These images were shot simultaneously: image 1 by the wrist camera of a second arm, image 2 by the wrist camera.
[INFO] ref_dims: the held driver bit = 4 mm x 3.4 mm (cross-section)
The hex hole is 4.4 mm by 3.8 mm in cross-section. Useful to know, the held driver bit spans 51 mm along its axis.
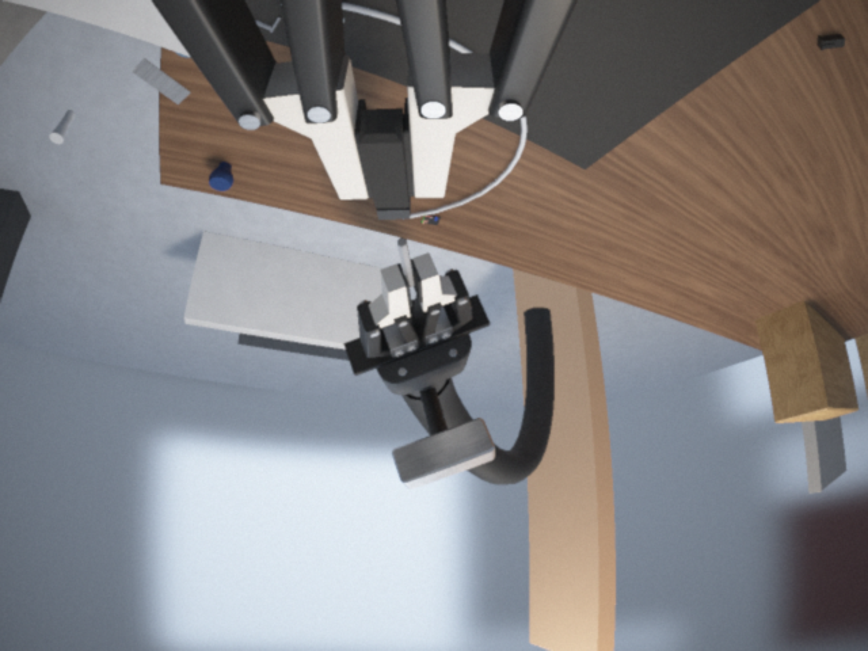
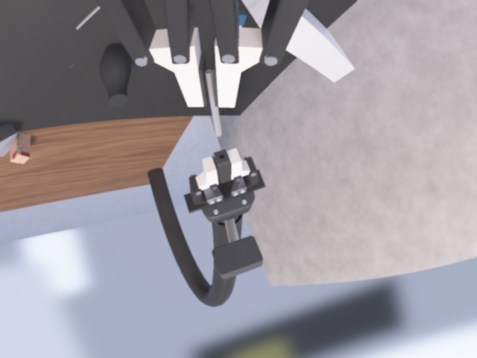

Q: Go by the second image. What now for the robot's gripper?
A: It's lined up and straight, so slide it straight in.
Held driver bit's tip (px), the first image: (401, 242)
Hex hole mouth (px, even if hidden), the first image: (395, 204)
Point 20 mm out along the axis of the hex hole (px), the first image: (400, 231)
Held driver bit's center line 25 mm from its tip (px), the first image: (406, 265)
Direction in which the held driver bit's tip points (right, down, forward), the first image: [-0.01, -0.20, -0.98]
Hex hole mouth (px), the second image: (221, 156)
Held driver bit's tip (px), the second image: (218, 134)
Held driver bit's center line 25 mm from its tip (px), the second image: (214, 108)
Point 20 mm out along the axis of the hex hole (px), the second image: (219, 141)
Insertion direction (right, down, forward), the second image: [0.00, 0.38, 0.92]
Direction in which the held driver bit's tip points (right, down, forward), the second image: [0.01, 0.39, 0.92]
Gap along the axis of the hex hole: 29 mm
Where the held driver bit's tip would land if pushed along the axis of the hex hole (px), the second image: (221, 156)
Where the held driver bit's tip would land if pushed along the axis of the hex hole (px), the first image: (395, 204)
